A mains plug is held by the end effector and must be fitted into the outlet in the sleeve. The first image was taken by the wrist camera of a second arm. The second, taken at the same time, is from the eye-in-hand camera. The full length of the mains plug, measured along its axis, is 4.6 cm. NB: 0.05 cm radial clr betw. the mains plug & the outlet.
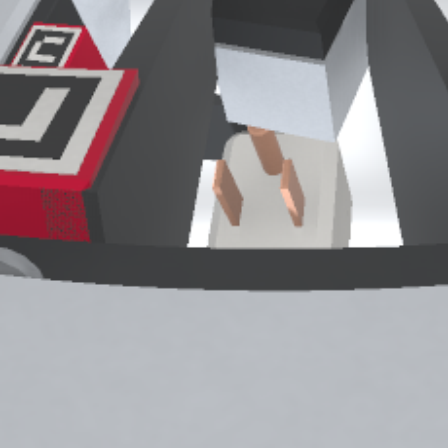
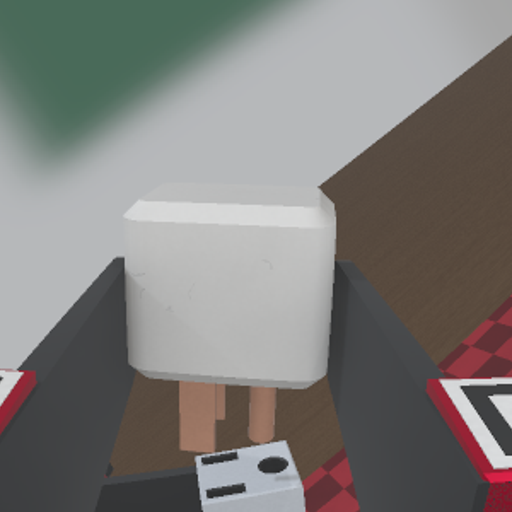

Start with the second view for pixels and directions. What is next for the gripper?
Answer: Tilt the mains plug's back end 9° left, pivoting on its tip. Twist it 14° counterclockwise, as seen from its back end. Move the mains plug 2.2 mm right and 10.7 mm to the far side. Then guide it straight in.
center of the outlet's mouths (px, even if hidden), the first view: (302, 89)
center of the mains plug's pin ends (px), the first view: (254, 149)
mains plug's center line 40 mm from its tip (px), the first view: (292, 242)
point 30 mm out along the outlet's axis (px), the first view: (320, 196)
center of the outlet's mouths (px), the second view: (246, 469)
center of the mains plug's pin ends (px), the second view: (230, 436)
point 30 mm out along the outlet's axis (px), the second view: (227, 345)
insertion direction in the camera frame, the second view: [0.15, 0.95, 0.27]
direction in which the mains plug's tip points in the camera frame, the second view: [0.00, 0.97, 0.26]
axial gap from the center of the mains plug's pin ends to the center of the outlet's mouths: 15.8 mm
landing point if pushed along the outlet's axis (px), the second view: (240, 500)
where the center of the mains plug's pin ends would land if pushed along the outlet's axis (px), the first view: (240, 89)
